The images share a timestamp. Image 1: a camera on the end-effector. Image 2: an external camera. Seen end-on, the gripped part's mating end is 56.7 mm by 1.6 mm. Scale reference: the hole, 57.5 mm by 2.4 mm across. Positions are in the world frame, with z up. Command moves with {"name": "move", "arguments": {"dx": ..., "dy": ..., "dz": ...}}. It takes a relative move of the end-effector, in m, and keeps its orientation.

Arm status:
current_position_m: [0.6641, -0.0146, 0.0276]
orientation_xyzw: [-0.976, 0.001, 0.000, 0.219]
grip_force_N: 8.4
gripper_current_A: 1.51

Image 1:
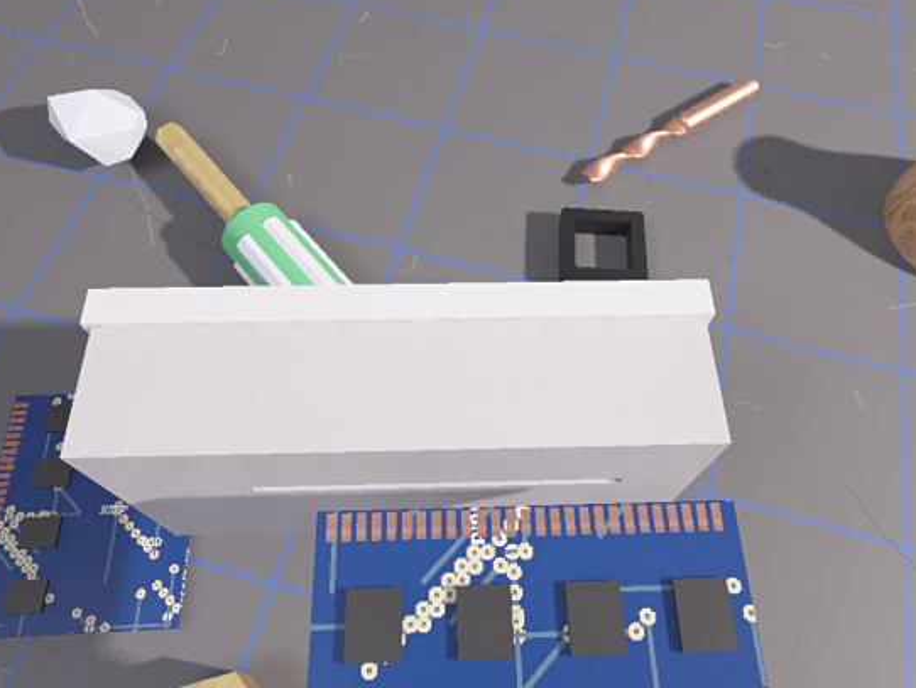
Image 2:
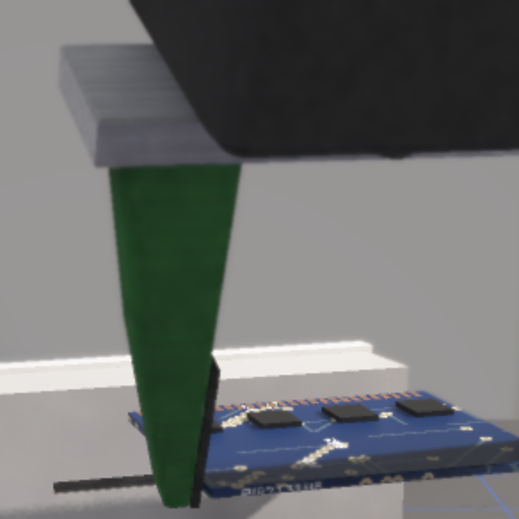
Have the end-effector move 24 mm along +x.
{"name": "move", "arguments": {"dx": 0.0240, "dy": 0.0000, "dz": 0.0000}}
